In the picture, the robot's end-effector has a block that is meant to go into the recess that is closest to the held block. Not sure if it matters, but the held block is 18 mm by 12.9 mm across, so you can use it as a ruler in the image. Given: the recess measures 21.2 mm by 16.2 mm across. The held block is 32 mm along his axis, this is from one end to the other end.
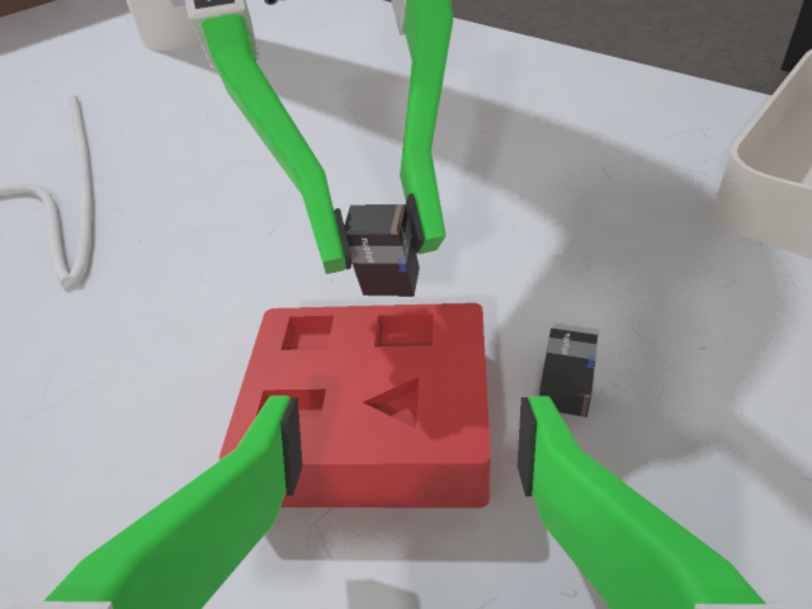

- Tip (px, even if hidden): [392, 283]
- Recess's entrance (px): [404, 330]
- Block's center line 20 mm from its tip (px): [380, 243]
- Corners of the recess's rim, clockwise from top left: [377, 315], [433, 314], [432, 345], [374, 346]
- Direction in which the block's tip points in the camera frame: [0.16, 0.61, 0.78]
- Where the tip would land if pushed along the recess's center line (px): [398, 327]

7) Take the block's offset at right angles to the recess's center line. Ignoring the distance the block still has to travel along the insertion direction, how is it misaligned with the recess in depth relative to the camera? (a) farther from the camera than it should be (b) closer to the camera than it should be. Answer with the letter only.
a

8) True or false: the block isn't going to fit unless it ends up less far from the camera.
True

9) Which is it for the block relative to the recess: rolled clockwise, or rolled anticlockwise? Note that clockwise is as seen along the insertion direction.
Clockwise

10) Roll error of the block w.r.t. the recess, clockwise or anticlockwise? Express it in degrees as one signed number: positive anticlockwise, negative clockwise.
-7

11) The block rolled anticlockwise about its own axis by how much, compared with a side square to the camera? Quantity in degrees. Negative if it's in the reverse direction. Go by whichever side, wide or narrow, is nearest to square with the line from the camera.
-22

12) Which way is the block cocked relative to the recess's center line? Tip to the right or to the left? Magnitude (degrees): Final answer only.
Right, 5 deg

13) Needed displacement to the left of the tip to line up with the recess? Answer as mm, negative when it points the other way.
-2.1

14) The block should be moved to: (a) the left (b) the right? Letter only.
b

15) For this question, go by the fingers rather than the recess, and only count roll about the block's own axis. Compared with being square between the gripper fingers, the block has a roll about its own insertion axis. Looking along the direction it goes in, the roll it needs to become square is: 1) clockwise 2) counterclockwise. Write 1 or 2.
2

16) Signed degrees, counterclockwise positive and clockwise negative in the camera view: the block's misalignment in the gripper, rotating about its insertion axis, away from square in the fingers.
-23°

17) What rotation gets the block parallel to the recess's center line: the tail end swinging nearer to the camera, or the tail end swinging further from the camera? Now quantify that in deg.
Further, 8 deg
